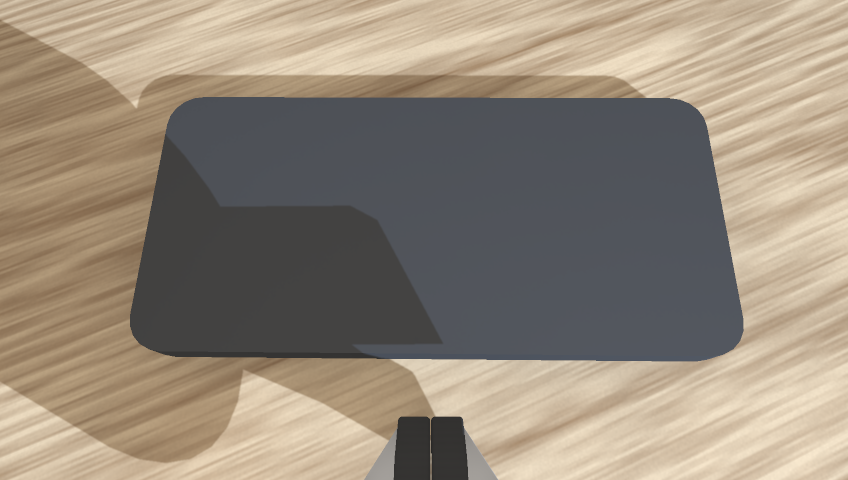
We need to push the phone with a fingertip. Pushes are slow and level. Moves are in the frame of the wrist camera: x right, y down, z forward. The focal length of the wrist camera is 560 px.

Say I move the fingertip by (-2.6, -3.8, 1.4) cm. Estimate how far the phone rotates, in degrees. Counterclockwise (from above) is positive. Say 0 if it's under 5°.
-19

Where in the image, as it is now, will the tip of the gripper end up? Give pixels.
(328, 266)

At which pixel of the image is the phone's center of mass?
(434, 221)

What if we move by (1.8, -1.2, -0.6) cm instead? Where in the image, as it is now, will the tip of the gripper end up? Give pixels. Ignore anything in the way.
(512, 390)

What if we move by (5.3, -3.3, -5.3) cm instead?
(829, 330)
